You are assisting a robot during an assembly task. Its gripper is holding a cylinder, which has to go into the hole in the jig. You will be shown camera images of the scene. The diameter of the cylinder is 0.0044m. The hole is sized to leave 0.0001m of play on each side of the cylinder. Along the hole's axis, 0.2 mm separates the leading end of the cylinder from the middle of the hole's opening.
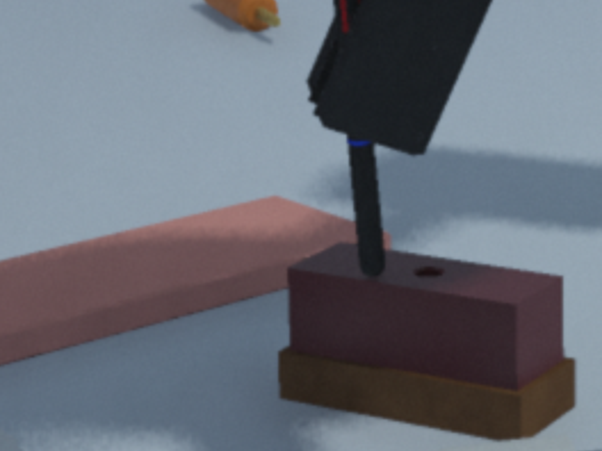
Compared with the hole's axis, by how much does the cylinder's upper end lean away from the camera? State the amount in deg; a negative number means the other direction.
-11
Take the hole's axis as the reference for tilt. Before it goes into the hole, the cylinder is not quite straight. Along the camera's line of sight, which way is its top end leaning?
Toward the camera
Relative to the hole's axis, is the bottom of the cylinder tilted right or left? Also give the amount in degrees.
4 deg right
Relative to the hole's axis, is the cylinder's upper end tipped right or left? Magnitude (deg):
4 deg left
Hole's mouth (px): (428, 272)
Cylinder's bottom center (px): (373, 275)
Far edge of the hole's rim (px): (428, 267)
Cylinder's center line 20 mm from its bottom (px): (362, 165)
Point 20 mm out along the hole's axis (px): (426, 153)
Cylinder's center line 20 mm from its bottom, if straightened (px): (371, 156)
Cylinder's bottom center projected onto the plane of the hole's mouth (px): (373, 276)
